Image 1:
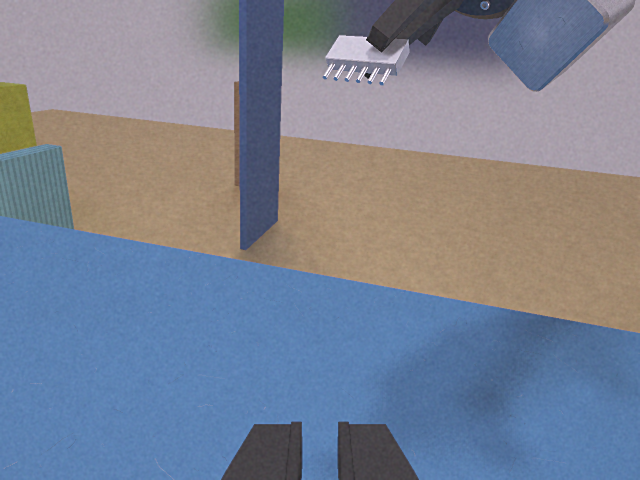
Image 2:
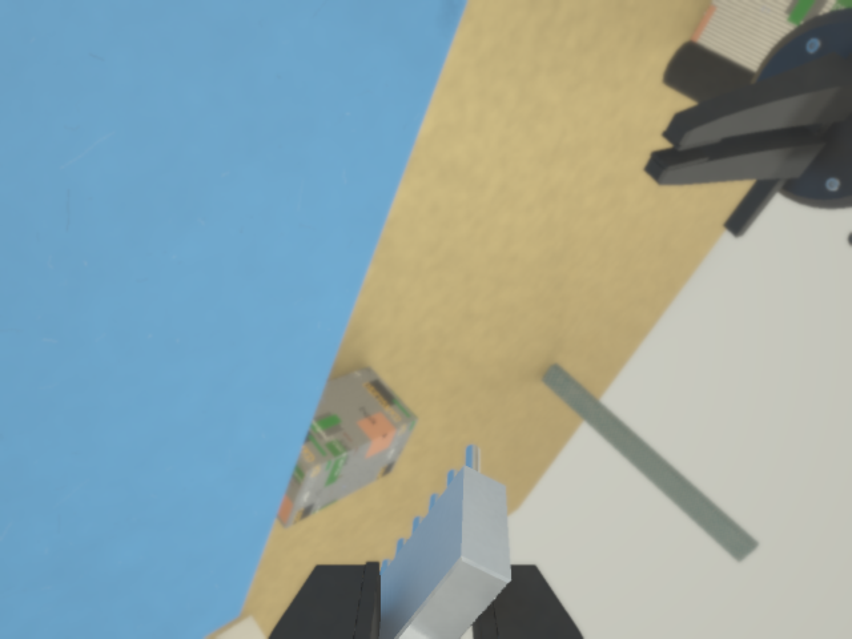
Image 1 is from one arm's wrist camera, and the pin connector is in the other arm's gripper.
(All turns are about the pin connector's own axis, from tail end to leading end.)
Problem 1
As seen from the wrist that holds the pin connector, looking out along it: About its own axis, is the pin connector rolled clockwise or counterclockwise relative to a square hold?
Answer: clockwise
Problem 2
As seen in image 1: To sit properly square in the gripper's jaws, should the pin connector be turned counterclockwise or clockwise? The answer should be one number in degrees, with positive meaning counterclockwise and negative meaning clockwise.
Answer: -29
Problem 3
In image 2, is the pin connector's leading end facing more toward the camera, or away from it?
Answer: away
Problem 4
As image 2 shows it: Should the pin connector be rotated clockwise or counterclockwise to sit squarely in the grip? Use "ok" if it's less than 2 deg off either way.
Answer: counterclockwise
